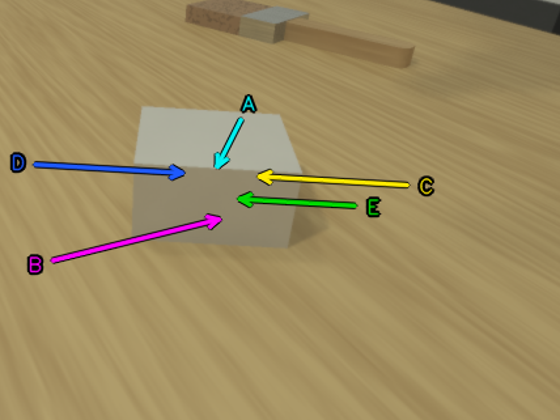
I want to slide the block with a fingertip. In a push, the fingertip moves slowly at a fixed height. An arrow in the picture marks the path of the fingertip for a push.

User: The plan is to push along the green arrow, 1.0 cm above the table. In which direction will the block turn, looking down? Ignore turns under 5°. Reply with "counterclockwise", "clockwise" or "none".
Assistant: clockwise

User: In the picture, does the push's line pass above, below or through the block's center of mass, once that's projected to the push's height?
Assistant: Below it

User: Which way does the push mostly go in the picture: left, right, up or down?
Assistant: left

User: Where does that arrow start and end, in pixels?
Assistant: From (354, 205) to (240, 199)
